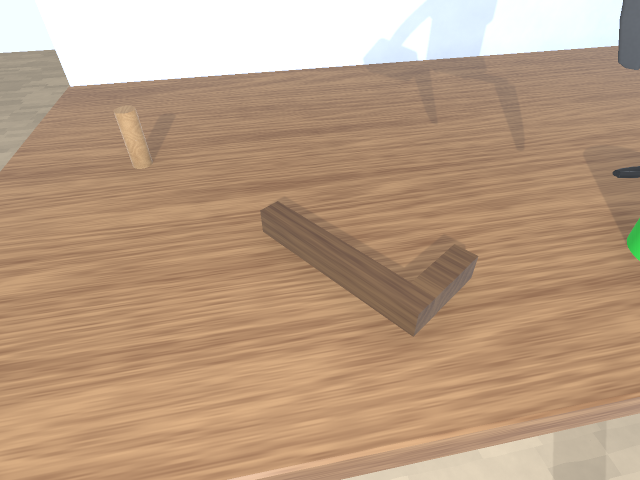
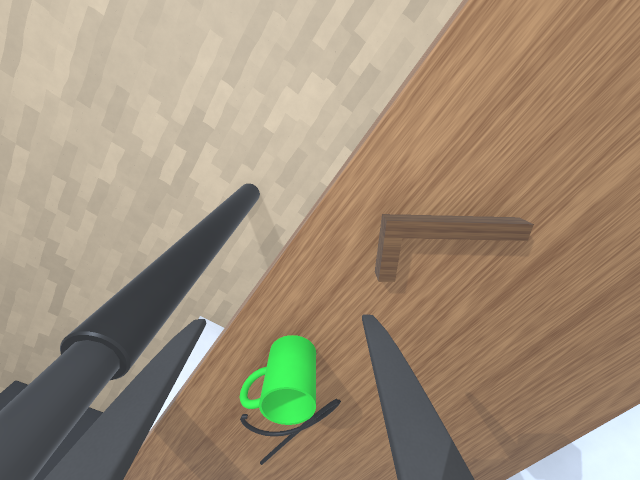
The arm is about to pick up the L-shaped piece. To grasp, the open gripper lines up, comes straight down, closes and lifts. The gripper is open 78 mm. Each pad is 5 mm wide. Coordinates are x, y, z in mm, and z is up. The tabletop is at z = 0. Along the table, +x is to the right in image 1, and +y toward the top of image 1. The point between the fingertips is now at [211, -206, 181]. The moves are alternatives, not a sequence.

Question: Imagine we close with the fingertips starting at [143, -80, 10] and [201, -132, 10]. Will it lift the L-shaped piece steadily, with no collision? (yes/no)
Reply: yes

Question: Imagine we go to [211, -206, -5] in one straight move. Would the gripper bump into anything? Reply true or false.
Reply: true

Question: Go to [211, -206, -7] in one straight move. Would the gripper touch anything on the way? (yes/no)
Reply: yes

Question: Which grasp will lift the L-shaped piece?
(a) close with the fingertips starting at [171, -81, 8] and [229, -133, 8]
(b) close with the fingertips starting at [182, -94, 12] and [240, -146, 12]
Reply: (a)

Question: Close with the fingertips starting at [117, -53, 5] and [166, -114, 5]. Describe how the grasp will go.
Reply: A finger hits the L-shaped piece on the way in.

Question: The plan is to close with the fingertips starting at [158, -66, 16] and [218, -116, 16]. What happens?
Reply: It's held firmly, and lifts cleanly.

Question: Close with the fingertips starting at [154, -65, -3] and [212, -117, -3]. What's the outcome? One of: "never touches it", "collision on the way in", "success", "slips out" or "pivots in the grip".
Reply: collision on the way in

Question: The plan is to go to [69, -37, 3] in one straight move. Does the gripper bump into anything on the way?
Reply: Yes
